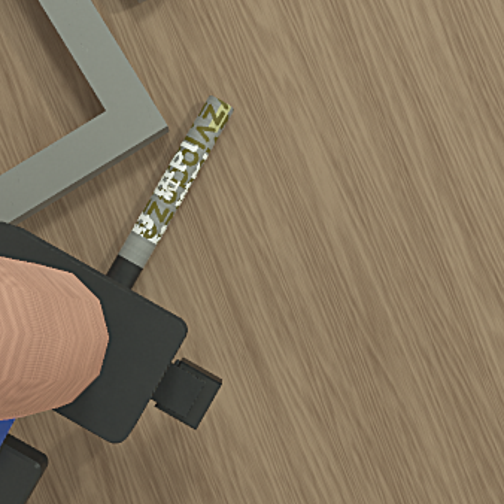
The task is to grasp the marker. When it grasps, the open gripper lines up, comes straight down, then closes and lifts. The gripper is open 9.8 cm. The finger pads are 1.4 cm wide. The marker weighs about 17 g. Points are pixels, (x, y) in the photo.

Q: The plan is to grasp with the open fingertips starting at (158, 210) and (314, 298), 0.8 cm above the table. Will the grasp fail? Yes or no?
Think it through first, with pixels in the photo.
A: Way in: a finger hits the marker at (150, 220).
Answer: Yes
